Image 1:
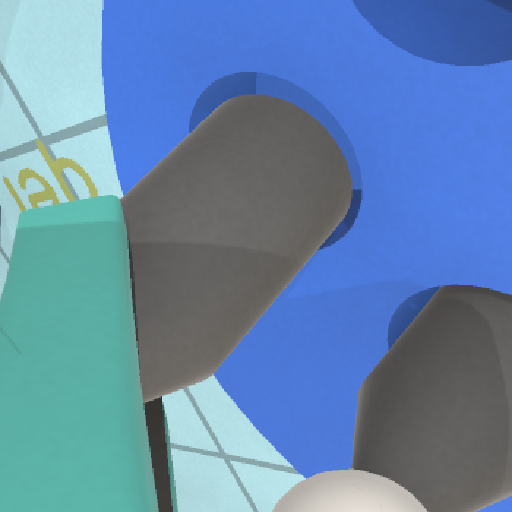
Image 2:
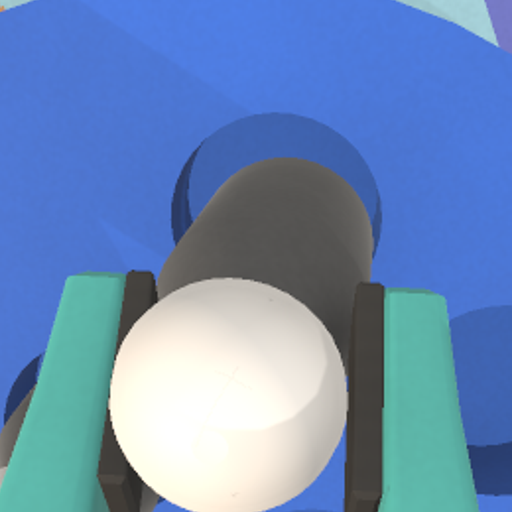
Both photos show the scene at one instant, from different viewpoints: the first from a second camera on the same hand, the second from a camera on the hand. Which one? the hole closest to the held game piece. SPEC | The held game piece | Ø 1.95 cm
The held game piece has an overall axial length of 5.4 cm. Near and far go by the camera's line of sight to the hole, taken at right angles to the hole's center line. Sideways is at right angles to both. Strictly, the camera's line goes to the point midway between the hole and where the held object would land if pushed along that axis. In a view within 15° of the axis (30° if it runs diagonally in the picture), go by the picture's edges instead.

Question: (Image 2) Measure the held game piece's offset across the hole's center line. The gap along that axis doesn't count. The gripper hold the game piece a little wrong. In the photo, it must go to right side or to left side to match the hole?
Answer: Left side

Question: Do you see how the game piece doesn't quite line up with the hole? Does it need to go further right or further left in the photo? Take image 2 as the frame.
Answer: It needs to go further left.

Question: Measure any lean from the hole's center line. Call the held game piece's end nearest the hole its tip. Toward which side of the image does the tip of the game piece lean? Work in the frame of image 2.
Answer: Right

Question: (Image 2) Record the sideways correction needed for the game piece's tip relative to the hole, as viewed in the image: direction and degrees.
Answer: Left, 3°

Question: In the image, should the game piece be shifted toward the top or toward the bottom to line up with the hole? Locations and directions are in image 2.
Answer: Toward the top

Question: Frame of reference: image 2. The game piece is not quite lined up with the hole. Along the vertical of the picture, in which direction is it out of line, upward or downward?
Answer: Downward

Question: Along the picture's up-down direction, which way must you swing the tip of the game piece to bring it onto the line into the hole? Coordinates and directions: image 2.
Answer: Downward

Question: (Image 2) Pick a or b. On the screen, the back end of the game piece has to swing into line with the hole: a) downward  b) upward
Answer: b

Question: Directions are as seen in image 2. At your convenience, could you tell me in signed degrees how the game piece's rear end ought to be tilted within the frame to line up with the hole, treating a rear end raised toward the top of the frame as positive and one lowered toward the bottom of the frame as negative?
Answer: +2°
